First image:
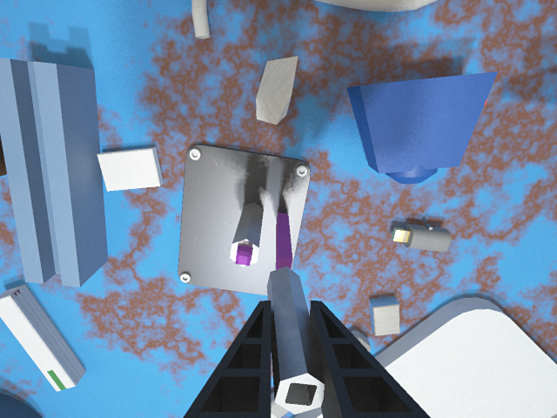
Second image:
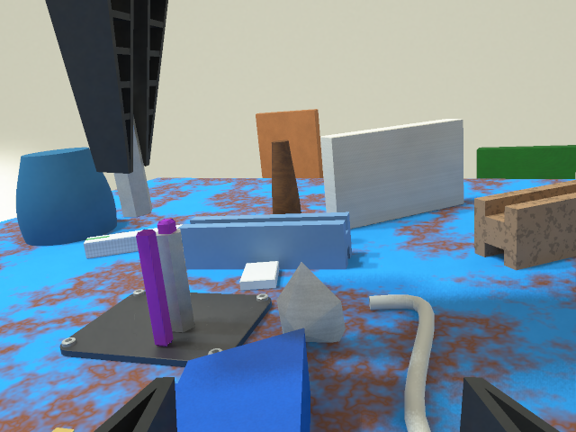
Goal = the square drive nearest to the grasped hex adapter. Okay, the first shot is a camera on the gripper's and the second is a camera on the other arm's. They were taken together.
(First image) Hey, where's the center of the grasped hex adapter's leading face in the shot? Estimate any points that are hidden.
[283, 280]

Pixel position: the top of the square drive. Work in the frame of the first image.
[284, 266]

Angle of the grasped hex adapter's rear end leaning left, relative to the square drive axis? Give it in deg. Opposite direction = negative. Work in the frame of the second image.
2

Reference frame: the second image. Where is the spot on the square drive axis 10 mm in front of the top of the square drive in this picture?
[141, 208]

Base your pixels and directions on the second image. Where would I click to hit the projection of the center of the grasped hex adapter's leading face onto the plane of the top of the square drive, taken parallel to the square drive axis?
[141, 230]

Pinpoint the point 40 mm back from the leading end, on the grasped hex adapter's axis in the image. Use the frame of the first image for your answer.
[296, 365]

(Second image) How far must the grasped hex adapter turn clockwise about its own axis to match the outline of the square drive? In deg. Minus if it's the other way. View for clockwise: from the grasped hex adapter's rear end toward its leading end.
-3

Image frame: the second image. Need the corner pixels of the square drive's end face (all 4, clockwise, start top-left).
[136, 232], [143, 228], [153, 228], [147, 232]

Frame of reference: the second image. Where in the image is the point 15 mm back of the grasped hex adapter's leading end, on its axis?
[131, 179]

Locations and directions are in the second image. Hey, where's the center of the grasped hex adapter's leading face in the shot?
[138, 213]

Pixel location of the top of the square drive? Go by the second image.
[145, 230]

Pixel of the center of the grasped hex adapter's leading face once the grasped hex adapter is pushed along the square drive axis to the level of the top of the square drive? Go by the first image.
[282, 270]

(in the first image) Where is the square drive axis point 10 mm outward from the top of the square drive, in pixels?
[284, 279]

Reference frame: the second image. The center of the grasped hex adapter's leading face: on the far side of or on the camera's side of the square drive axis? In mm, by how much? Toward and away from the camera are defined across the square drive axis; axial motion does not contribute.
Far side, 1.4 mm

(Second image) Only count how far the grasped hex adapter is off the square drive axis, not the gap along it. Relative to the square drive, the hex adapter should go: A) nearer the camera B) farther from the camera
A

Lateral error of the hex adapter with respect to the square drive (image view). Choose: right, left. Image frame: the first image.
Left

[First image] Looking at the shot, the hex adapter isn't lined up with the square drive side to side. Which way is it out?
Left
